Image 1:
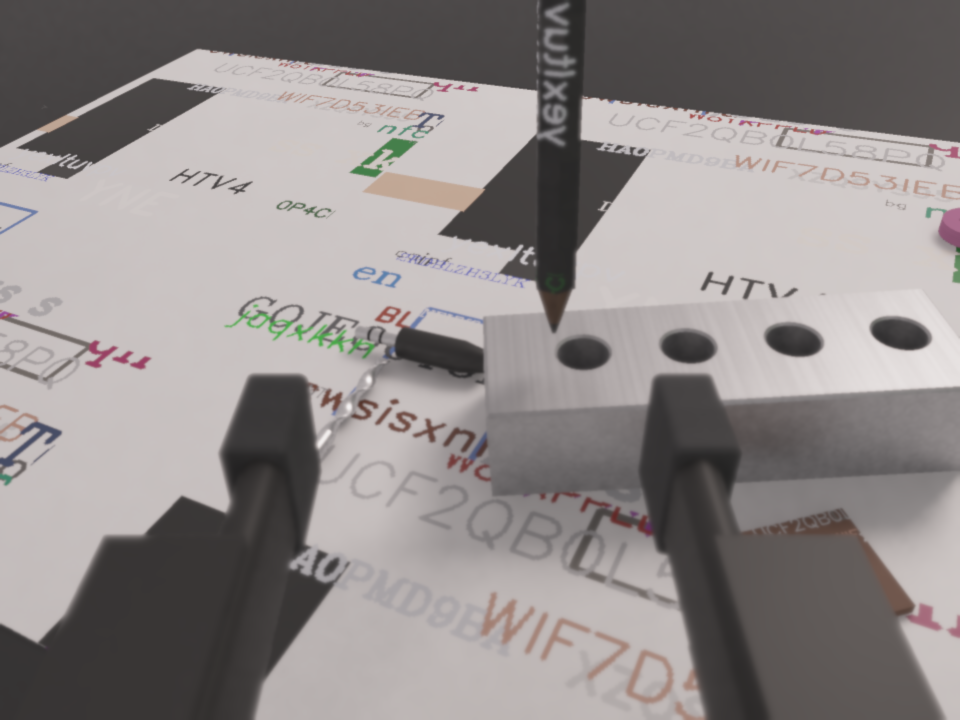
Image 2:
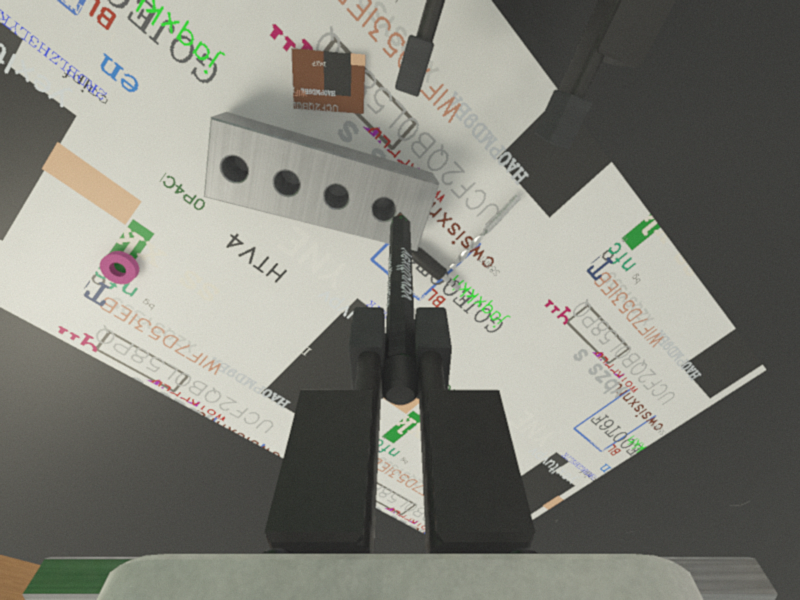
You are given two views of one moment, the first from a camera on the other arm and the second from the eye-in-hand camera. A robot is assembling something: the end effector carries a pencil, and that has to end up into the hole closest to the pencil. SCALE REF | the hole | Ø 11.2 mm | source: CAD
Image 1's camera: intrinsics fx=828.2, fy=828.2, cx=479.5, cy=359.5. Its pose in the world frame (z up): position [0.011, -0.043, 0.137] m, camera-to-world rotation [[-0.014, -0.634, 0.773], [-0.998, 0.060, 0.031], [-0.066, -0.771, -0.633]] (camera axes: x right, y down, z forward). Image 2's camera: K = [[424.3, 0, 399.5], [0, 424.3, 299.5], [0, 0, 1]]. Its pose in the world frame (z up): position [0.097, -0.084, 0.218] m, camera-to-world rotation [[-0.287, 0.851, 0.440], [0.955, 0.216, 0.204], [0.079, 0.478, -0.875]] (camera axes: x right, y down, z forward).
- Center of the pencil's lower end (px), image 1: [553, 332]
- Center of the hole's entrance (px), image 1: [583, 351]
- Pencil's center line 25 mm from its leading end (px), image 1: [556, 219]
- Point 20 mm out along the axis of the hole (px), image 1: [584, 274]
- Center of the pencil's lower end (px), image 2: [400, 212]
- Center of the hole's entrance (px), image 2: [384, 209]
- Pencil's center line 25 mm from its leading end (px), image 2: [400, 238]
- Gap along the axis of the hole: 7.7 mm
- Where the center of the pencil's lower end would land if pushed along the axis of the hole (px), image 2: [398, 208]
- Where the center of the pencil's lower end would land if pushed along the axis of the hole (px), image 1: [554, 361]

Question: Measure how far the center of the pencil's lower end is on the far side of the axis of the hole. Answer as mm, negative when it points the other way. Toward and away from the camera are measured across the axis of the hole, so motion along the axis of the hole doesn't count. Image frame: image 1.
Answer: -3.2

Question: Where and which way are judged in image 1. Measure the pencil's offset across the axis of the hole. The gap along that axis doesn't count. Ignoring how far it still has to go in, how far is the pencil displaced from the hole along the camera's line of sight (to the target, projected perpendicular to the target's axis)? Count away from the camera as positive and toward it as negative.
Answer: -3.2 mm

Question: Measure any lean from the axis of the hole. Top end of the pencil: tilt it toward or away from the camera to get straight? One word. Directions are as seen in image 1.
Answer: toward

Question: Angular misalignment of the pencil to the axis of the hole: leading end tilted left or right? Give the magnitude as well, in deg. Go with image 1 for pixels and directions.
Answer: 2 degrees left

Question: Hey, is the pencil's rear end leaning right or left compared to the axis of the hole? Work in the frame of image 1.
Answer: Right
